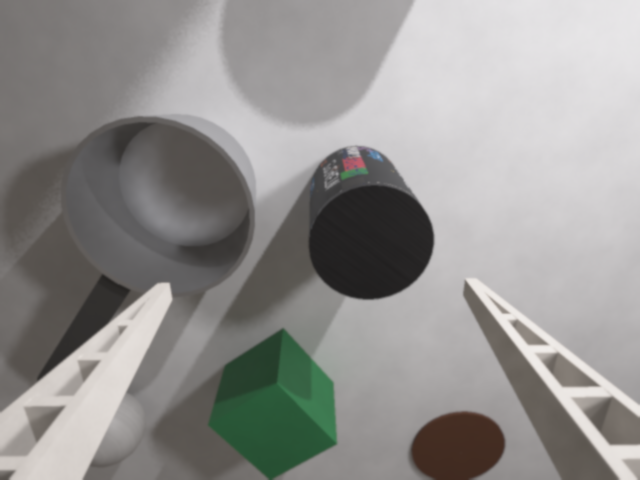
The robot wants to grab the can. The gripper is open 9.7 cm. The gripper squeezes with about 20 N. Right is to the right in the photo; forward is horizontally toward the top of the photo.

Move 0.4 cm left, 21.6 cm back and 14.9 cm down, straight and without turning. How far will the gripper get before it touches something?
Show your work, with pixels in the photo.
Path of the gripper's tip: [317, 289] to [312, 425]
Height above the table: 21.8 cm to 6.9 cm
After 25.2 cm, a finger hits the box at [253, 421].
Answer: About 25.2 cm

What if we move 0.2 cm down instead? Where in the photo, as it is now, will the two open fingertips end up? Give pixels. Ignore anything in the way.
[172, 288] and [462, 284]

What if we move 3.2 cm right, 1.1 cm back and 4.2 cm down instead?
[279, 263] and [504, 259]
